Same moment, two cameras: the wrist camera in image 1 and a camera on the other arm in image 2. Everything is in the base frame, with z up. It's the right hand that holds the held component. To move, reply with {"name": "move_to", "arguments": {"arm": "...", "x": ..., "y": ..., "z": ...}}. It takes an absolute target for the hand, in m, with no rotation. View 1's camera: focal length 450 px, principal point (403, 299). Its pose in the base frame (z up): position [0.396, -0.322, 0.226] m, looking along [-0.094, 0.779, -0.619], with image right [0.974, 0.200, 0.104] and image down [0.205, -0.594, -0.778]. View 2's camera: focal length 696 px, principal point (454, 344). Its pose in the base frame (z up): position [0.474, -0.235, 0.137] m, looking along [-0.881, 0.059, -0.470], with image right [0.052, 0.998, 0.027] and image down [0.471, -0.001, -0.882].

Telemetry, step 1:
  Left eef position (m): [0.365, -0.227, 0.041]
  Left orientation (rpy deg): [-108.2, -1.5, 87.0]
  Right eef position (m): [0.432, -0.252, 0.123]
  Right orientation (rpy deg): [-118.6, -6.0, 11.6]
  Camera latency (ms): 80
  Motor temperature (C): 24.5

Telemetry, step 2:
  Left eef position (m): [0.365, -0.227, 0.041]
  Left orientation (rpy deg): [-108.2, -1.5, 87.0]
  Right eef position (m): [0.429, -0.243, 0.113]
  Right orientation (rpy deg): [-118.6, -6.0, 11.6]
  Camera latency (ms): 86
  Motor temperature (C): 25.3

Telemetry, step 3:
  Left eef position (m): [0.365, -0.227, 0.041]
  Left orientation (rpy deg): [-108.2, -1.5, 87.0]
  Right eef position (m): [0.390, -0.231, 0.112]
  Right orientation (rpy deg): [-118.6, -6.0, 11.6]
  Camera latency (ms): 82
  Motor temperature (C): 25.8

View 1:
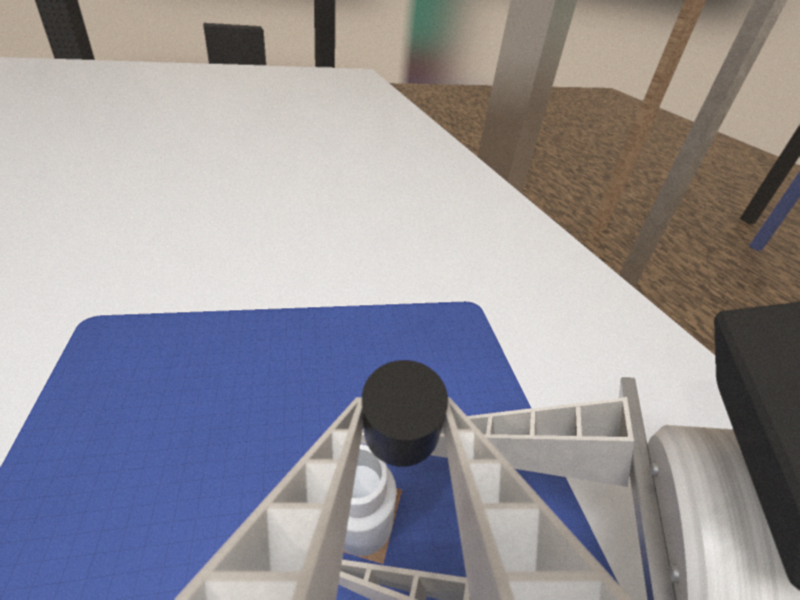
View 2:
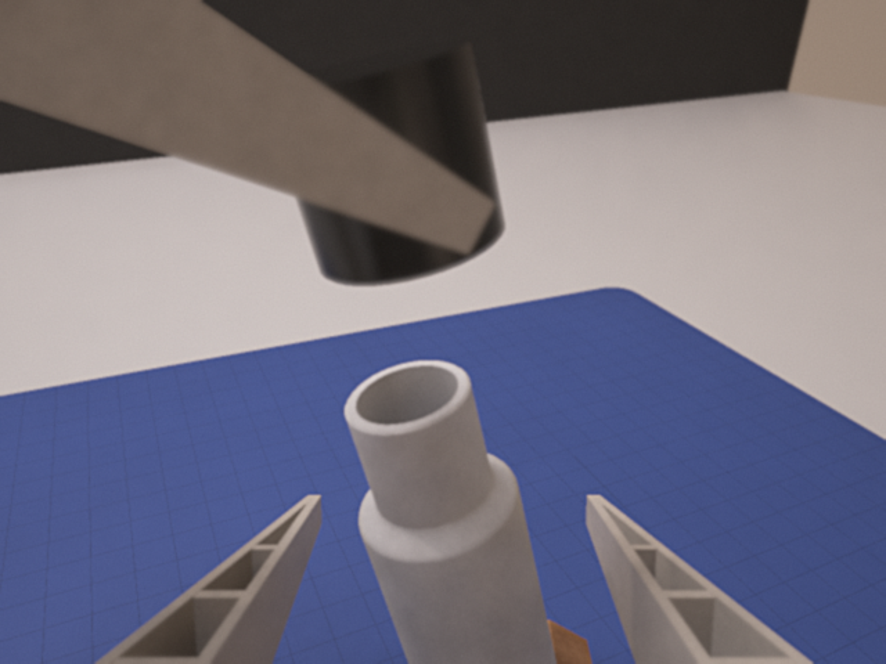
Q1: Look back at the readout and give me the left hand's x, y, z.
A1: [0.365, -0.227, 0.041]
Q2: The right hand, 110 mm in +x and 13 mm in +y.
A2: {"name": "move_to", "arguments": {"arm": "right", "x": 0.500, "y": -0.218, "z": 0.112}}
